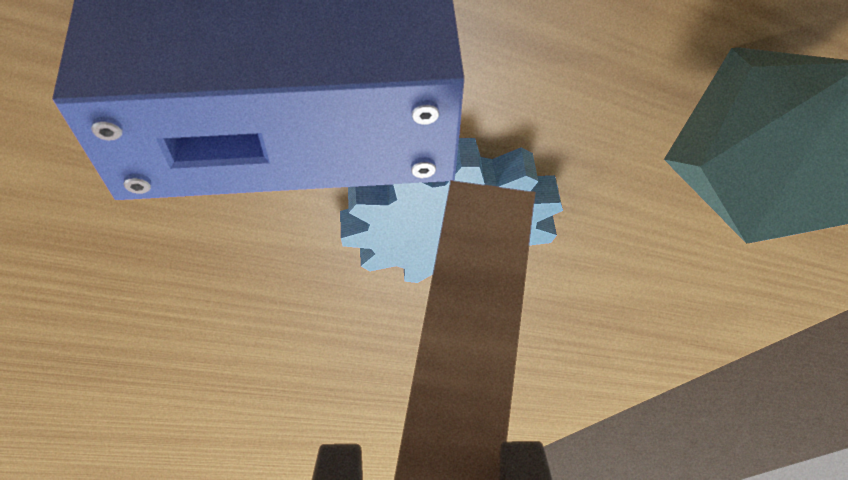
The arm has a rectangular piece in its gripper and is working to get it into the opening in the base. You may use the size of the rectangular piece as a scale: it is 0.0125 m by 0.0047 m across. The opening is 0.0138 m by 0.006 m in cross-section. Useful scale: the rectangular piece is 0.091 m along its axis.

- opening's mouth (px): [214, 151]
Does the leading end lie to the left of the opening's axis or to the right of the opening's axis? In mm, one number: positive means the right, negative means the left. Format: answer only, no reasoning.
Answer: +41
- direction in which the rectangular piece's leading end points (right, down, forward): [0.17, -0.84, 0.51]
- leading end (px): [491, 195]
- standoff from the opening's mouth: 10 mm
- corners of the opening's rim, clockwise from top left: [162, 141], [257, 136], [264, 160], [173, 165]
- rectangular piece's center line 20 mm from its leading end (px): [473, 315]
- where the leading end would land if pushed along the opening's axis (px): [483, 141]
